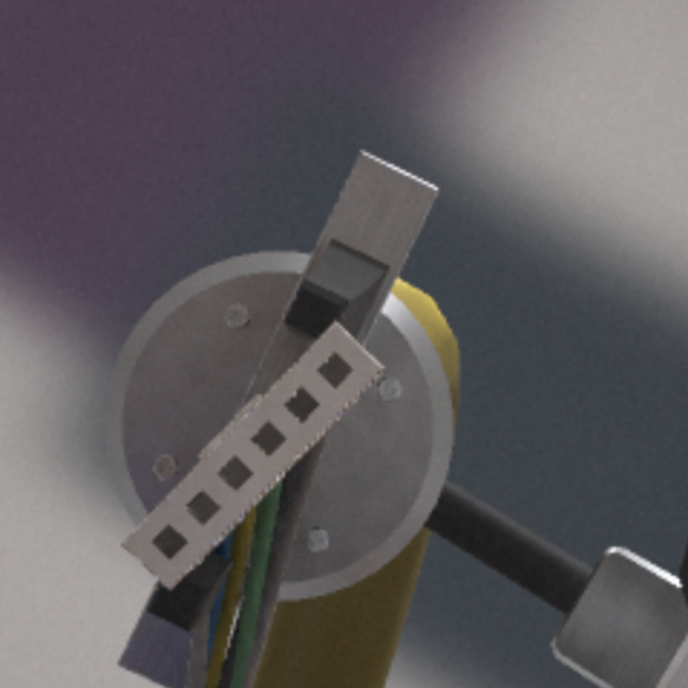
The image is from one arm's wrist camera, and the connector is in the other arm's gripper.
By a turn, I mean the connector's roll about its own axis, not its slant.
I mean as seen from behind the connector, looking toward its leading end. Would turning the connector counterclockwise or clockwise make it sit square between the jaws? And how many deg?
clockwise, 18.4°
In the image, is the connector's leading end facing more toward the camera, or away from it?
toward
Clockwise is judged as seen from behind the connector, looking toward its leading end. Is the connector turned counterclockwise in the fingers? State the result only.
yes
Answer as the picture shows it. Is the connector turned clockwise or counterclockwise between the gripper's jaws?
clockwise
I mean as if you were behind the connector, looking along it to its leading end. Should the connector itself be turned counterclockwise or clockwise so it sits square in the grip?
clockwise
